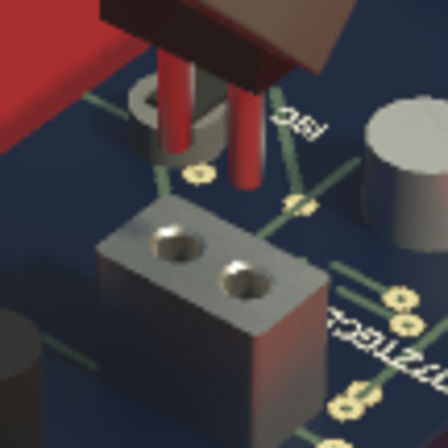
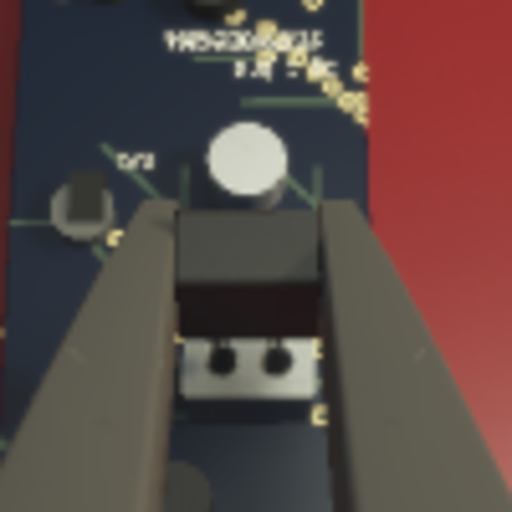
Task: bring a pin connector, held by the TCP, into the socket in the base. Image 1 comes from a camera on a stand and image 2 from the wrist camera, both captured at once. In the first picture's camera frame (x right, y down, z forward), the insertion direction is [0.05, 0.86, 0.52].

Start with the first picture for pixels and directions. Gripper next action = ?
It's lined up and straight, so guide it straight in.
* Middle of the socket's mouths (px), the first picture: [211, 262]
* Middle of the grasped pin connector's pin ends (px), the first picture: [209, 160]
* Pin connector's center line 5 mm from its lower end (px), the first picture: [210, 90]
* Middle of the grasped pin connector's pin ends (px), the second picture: [248, 338]
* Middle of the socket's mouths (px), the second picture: [248, 360]
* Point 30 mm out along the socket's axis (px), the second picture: [248, 246]
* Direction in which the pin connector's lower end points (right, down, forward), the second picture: [0.03, 0.38, 0.93]
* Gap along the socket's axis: 7.7 mm
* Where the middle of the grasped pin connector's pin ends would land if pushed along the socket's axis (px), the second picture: [248, 363]
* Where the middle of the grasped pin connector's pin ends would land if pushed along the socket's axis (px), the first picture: [207, 265]
